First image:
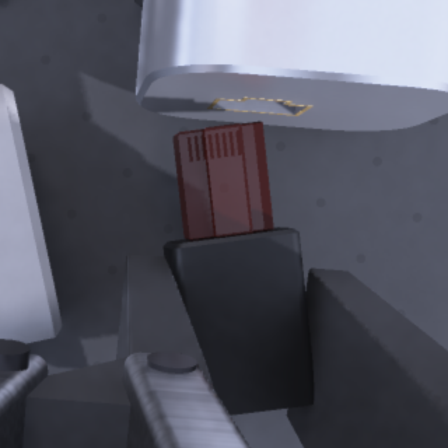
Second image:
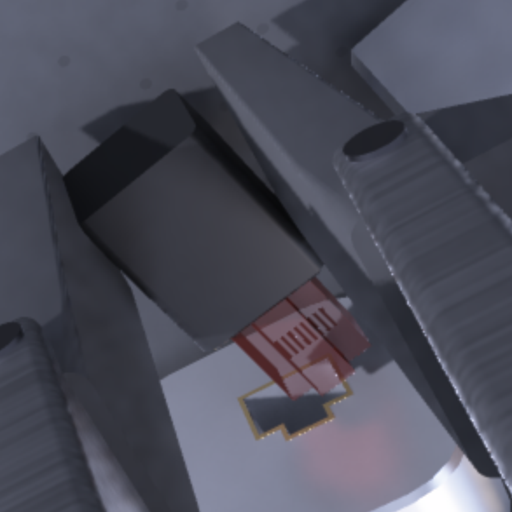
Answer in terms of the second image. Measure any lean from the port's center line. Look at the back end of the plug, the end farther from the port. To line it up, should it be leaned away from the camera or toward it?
Toward it
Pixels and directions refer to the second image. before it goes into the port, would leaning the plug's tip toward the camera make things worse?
yes
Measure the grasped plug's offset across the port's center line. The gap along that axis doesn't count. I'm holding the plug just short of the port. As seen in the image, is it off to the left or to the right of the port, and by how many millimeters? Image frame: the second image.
To the right, 5.6 mm
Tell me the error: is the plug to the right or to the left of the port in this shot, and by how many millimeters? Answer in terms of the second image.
To the right, 5.6 millimeters
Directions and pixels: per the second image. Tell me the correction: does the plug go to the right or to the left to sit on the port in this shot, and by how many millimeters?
To the left, 5.6 millimeters
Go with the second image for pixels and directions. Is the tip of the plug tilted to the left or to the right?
The tip is tilted to the right.
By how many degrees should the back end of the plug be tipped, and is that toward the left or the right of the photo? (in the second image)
12°, toward the right.
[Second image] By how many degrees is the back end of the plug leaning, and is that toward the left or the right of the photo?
12°, toward the left.
